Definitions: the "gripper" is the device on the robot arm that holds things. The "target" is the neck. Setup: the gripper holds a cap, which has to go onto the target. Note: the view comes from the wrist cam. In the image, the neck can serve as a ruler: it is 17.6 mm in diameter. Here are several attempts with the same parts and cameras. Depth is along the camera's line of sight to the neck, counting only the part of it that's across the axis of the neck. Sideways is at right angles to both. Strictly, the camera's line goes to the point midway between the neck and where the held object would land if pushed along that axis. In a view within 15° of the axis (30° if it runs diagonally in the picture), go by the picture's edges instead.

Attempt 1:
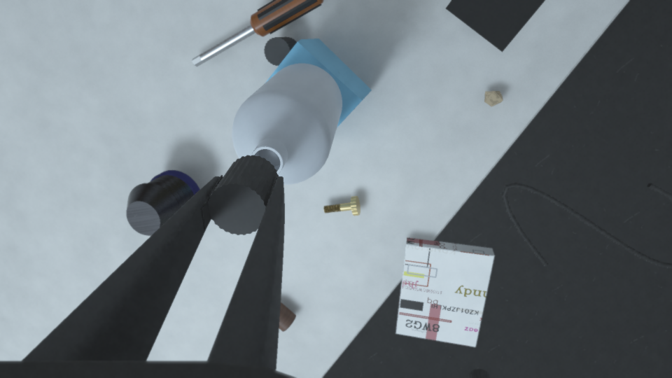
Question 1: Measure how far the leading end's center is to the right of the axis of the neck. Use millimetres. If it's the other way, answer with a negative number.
+1.2
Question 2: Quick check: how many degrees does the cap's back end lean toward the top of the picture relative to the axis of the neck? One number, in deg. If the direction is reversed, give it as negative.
0

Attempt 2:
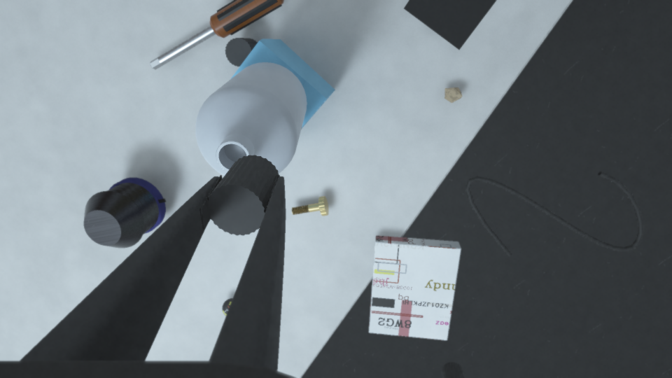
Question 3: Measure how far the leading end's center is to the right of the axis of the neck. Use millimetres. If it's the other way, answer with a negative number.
+13.9
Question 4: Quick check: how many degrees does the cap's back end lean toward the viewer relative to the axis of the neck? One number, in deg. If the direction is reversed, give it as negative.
-4

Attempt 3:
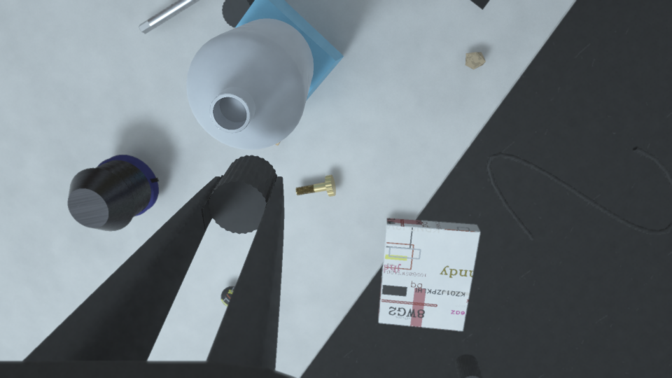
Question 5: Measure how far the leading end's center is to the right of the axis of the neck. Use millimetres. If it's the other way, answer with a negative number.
+22.4
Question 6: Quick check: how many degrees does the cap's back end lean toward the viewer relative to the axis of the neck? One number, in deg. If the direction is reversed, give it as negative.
+1

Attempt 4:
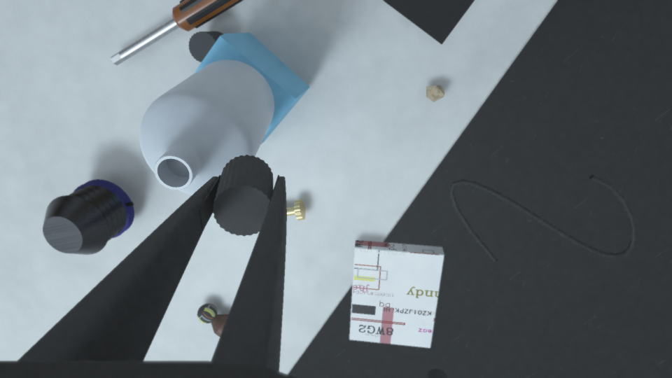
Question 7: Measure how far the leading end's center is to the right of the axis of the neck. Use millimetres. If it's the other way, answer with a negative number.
+33.9
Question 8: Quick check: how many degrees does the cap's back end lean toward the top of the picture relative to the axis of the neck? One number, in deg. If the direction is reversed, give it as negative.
-1

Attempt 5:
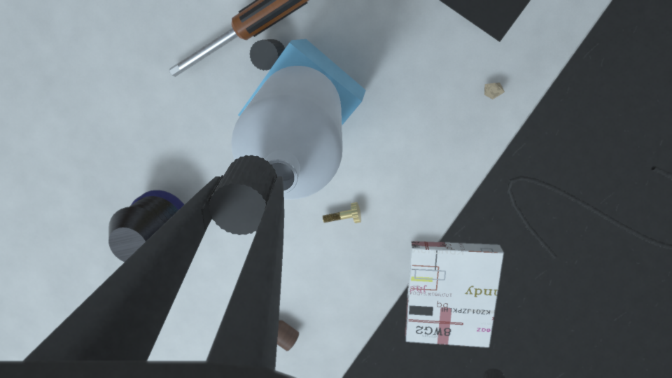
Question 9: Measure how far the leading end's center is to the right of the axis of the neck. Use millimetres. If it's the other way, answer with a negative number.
-11.0
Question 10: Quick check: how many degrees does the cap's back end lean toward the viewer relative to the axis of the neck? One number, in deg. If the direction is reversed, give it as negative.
0

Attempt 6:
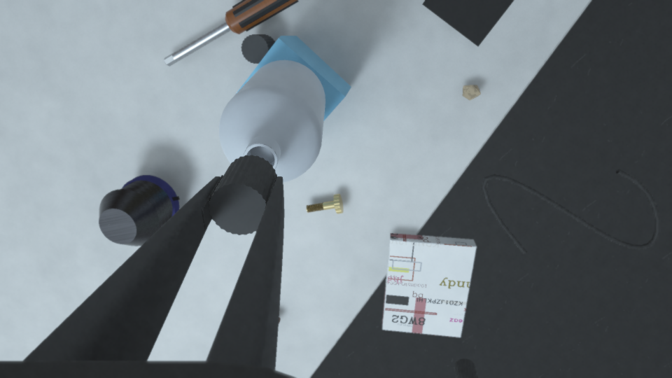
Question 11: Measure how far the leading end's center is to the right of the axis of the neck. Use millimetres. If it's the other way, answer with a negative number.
0.0
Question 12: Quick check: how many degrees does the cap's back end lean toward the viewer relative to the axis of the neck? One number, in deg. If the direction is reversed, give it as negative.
0

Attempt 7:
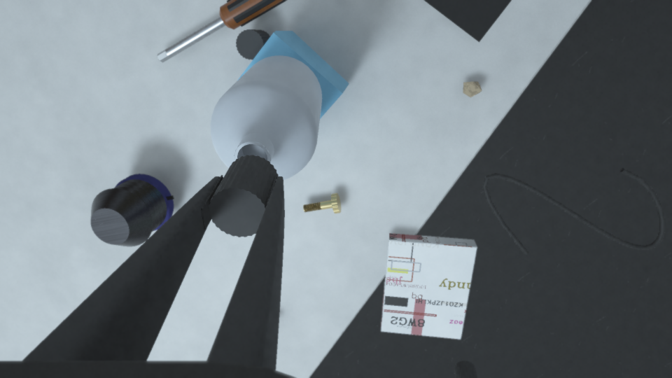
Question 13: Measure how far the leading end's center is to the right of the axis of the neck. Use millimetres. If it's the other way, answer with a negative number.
+4.2
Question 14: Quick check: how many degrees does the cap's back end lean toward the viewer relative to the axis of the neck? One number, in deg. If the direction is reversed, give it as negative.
-4

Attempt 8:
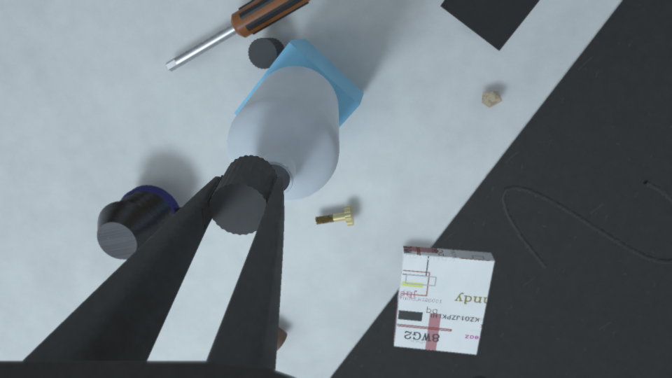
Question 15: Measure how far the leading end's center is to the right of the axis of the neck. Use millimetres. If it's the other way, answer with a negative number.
-9.4
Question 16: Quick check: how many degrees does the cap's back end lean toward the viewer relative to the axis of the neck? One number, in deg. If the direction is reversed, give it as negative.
0
